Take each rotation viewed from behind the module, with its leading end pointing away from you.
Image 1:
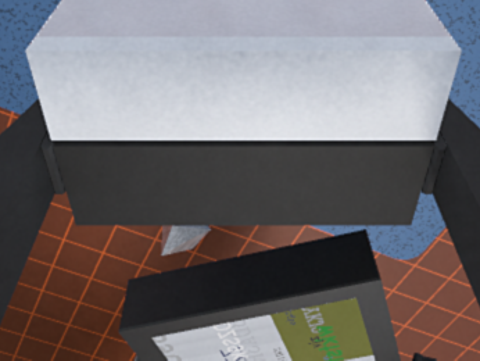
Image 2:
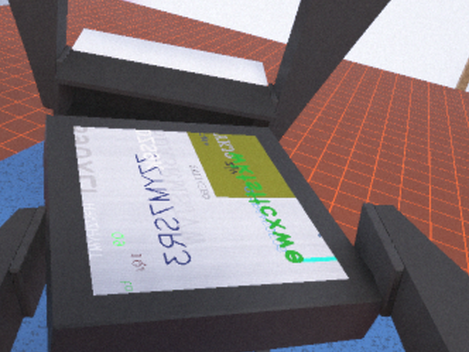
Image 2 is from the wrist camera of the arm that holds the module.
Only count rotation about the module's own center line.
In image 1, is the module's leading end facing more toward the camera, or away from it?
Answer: toward

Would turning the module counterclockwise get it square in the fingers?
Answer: yes

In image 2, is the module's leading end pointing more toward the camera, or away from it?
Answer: away

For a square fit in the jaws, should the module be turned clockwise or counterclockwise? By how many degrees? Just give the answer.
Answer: counterclockwise, 15 degrees
